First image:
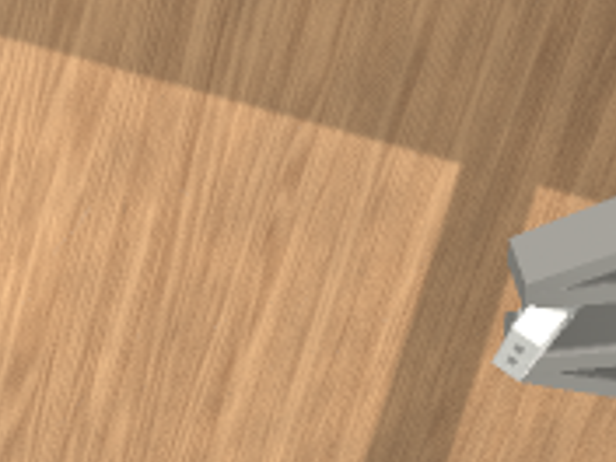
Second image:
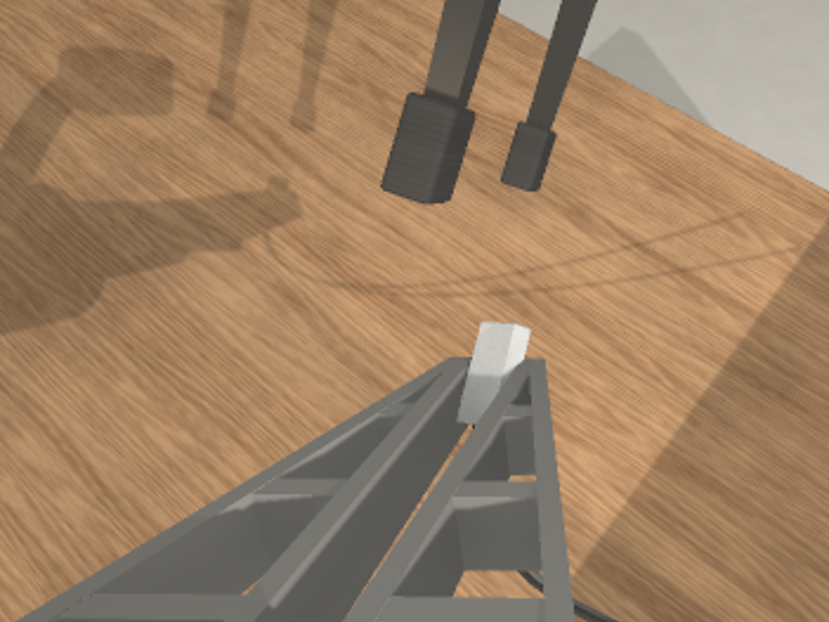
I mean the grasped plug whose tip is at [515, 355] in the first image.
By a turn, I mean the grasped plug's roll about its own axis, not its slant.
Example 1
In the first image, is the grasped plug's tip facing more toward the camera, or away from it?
toward
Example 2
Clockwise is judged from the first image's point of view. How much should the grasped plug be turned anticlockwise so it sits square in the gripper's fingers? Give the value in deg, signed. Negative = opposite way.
19.8
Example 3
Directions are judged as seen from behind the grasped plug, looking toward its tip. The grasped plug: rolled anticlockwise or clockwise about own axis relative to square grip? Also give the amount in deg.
anticlockwise, 19.8 deg
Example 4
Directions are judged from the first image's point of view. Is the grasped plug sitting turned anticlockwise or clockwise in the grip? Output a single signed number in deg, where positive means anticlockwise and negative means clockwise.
-19.8
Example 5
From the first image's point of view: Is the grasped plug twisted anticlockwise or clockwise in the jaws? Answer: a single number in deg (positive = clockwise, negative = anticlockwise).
19.8
